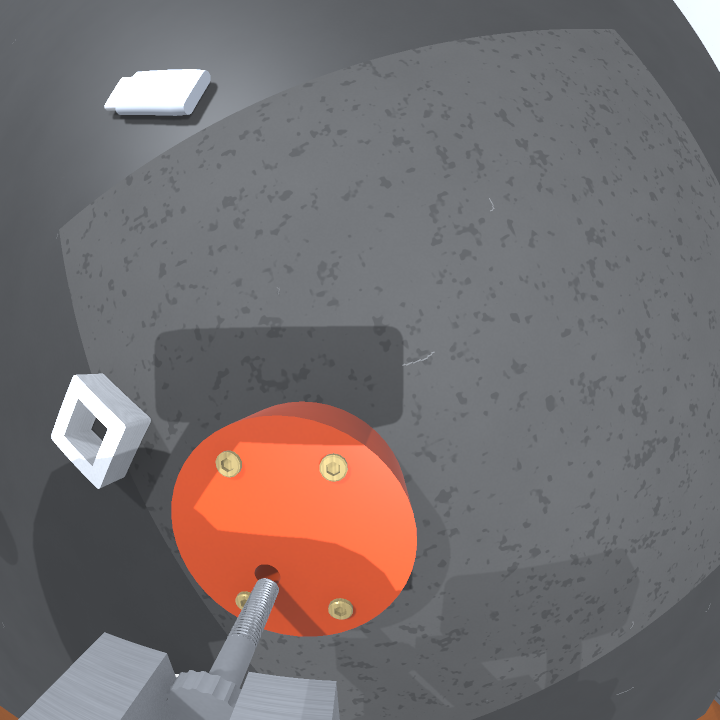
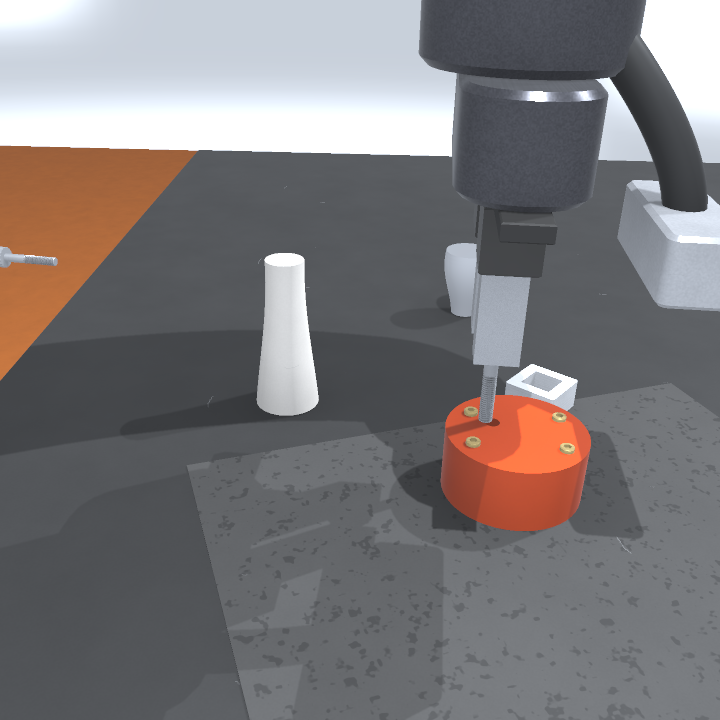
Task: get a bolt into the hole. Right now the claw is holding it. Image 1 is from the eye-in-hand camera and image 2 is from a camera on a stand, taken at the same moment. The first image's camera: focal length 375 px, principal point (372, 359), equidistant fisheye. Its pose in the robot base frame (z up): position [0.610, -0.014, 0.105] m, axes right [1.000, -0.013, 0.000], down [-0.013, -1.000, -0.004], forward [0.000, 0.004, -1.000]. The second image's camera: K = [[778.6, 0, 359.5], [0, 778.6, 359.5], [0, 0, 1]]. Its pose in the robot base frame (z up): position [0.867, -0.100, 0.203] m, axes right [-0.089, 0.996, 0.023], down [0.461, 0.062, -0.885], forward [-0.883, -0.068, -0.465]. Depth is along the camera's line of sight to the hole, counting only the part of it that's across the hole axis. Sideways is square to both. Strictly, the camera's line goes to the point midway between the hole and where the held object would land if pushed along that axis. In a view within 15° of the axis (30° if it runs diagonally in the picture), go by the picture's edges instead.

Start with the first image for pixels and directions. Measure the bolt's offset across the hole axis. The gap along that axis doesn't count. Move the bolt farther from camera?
No
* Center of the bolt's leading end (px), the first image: (267, 587)
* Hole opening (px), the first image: (267, 575)
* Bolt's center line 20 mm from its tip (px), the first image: (243, 638)
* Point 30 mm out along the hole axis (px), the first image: (227, 657)
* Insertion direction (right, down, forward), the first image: [0.00, 0.00, 1.00]
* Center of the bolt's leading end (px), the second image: (485, 419)
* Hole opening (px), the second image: (492, 422)
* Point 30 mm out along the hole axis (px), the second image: (499, 359)
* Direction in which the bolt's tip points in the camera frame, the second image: [-0.02, 0.89, 0.46]
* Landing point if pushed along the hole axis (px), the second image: (484, 421)
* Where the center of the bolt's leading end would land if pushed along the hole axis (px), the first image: (268, 585)
